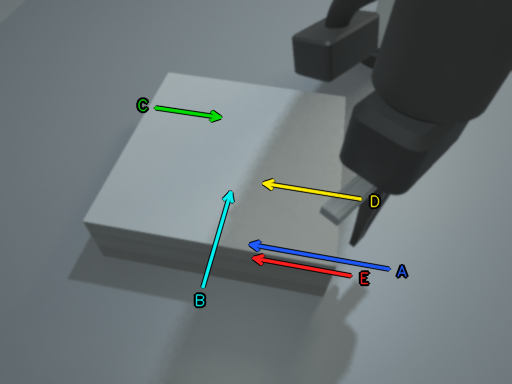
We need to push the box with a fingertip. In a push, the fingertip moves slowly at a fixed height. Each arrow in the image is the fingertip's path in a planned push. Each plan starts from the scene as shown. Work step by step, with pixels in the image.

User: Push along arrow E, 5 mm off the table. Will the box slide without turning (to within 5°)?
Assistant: Center of mass: (235, 169)
Path: (350, 275) to (254, 258)
Looking along the push, its line passes 73 mm left of the center of mass.
Pushing on the left turns it clockwise.
Answer: No.

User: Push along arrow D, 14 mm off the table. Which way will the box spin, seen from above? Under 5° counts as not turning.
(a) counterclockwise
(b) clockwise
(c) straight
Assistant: Center of mass: (235, 169)
Path: (360, 198) to (264, 183)
Looking along the push, its line passes 2 mm left of the center of mass.
That leaves almost no lever to turn it.
Answer: c

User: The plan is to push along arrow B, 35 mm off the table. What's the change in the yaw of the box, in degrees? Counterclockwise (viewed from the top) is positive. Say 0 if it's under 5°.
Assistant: Center of mass: (235, 169)
Path: (203, 286) to (230, 192)
Looking along the push, its line passes 4 mm right of the center of mass.
That leaves almost no lever to turn it.
Answer: 0
